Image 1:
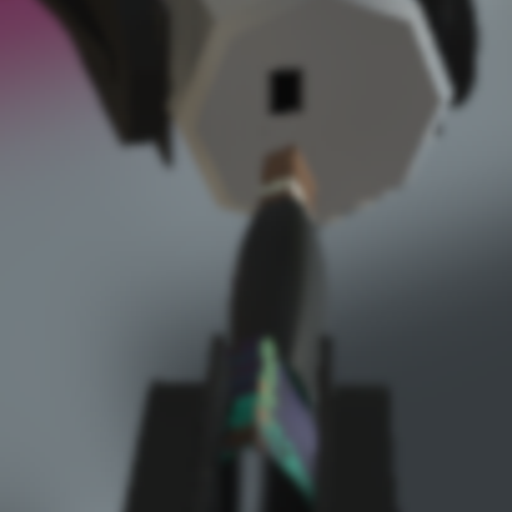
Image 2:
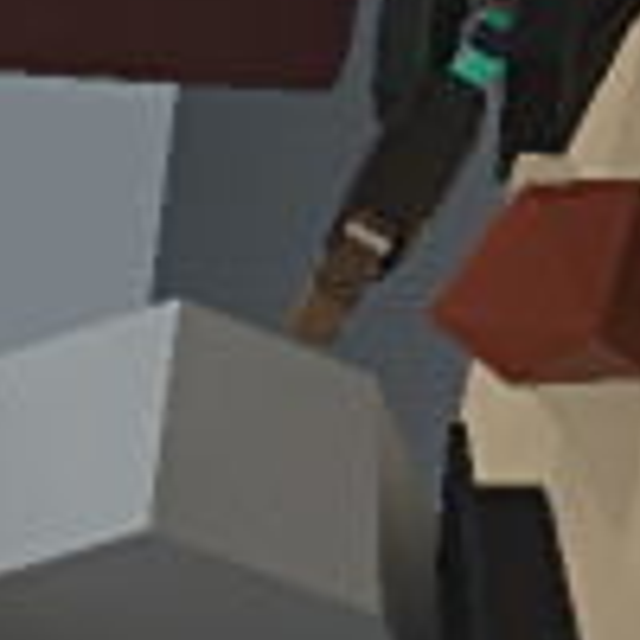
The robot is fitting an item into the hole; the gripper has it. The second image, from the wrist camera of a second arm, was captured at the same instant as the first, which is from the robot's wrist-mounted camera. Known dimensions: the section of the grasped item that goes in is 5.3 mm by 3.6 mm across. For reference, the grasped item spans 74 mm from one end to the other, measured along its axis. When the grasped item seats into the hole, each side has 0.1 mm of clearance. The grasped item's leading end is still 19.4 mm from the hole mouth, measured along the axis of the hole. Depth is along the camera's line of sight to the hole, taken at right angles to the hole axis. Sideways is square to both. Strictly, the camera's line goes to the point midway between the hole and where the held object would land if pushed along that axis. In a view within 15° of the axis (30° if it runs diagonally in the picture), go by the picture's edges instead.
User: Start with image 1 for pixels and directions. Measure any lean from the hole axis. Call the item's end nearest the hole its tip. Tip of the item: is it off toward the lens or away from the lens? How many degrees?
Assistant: Away from the lens, 8°
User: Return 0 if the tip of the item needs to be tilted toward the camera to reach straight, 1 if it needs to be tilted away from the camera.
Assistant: 0
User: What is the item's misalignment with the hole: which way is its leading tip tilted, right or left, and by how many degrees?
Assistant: Right, 14 degrees
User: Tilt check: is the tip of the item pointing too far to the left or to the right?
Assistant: right
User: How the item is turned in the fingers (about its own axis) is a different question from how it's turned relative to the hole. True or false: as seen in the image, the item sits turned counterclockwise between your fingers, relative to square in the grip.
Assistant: True
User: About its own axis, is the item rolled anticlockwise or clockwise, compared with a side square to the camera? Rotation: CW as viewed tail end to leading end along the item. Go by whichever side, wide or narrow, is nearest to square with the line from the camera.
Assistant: Anticlockwise
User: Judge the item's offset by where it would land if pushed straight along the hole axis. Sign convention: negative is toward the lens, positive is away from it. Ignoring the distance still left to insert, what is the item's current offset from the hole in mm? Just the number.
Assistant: -2
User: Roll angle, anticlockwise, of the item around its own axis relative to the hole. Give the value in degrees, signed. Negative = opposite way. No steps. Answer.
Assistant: 23
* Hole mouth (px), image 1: (285, 91)
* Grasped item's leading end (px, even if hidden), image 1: (289, 166)
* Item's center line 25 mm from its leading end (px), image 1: (280, 289)
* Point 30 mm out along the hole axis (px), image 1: (358, 210)
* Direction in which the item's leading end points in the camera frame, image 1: [-0.04, -0.58, 0.82]
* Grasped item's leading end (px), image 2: (317, 320)
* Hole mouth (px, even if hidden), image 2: (246, 472)
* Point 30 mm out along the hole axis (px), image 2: (261, 252)
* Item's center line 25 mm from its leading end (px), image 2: (405, 179)
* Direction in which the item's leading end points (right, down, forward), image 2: [-0.26, 0.55, -0.79]
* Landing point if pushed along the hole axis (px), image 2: (313, 470)
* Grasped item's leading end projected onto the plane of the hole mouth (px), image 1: (248, 92)
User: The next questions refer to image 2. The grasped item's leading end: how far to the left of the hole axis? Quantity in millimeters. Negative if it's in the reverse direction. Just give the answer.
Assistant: -4
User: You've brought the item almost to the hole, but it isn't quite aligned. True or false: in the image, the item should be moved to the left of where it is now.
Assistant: True
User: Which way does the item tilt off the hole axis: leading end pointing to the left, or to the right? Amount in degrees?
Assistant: 16 degrees left
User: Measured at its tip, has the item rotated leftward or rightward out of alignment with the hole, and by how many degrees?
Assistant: Leftward, 16°
